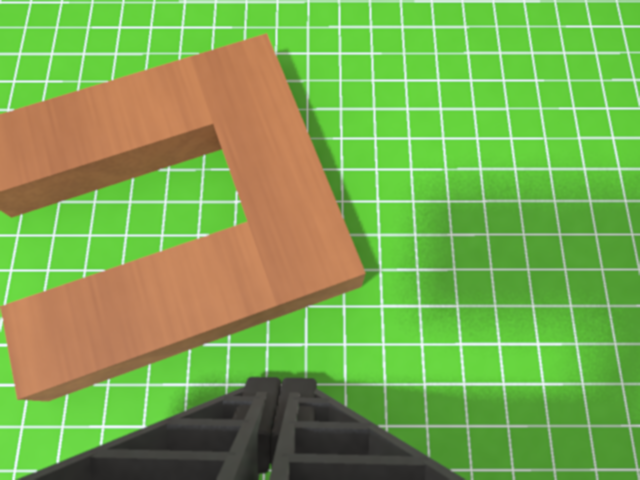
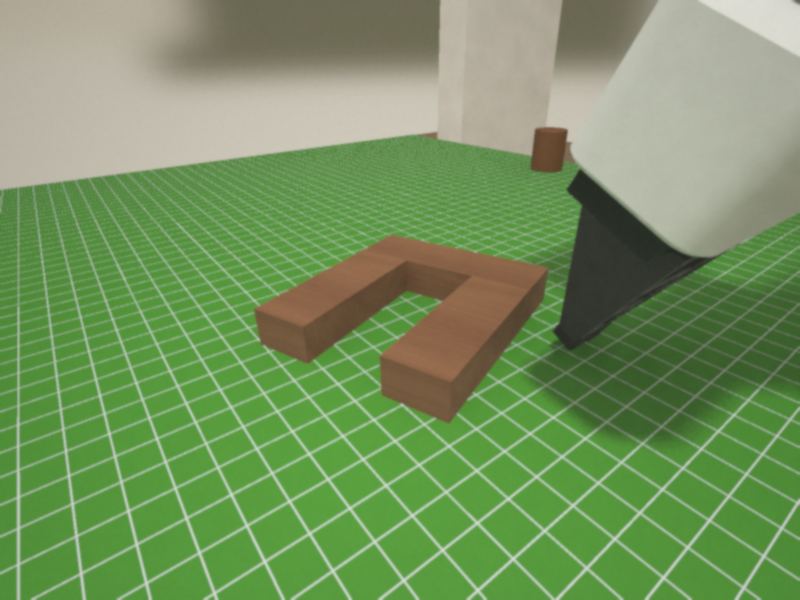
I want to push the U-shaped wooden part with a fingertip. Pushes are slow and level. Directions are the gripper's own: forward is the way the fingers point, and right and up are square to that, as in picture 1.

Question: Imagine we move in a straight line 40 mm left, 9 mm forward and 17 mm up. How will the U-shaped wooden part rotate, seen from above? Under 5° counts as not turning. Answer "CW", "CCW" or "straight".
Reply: CW

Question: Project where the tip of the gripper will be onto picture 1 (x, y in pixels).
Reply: (133, 315)

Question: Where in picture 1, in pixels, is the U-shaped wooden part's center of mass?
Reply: (181, 200)

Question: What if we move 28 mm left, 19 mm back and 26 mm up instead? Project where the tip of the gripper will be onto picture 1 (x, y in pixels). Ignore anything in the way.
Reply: (141, 313)

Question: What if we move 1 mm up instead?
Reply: (280, 390)

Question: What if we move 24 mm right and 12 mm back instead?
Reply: (381, 418)
